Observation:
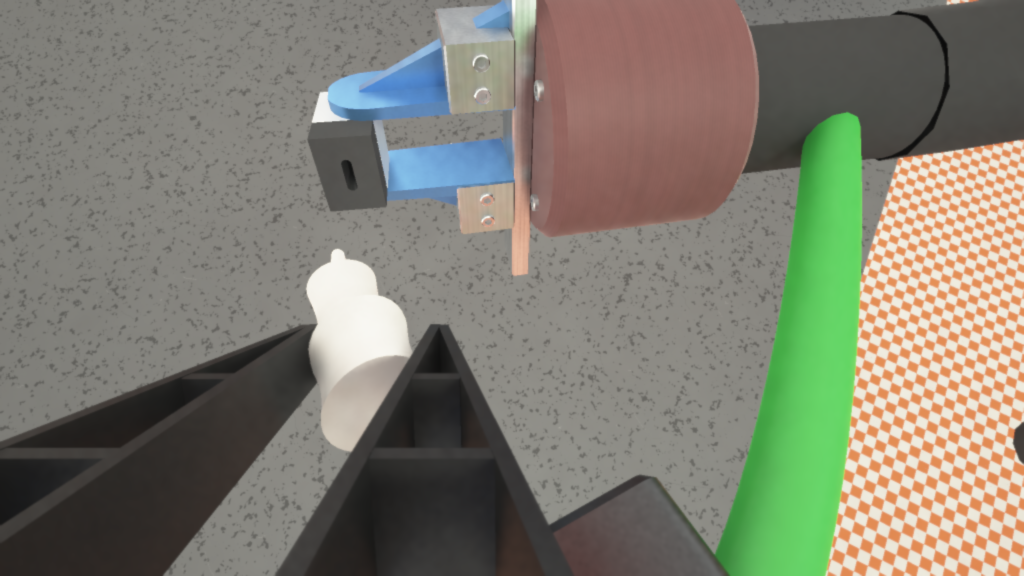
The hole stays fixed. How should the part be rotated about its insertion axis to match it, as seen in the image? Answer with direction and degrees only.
counterclockwise 18 degrees

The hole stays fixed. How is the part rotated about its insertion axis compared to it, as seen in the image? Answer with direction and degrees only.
clockwise 18 degrees

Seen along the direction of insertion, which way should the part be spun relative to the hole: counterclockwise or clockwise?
It should be spun counterclockwise.

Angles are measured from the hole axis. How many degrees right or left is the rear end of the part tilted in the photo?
15° right.

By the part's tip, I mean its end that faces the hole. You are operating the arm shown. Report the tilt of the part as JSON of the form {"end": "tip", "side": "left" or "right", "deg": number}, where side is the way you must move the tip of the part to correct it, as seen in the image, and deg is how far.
{"end": "tip", "side": "right", "deg": 15}

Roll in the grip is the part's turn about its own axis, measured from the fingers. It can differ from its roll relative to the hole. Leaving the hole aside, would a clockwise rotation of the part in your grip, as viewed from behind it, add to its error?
Yes

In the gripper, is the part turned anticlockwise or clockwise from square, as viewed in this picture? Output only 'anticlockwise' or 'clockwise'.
clockwise

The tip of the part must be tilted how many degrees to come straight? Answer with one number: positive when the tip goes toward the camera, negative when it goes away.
+7°

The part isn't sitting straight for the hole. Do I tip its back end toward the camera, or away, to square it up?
Away
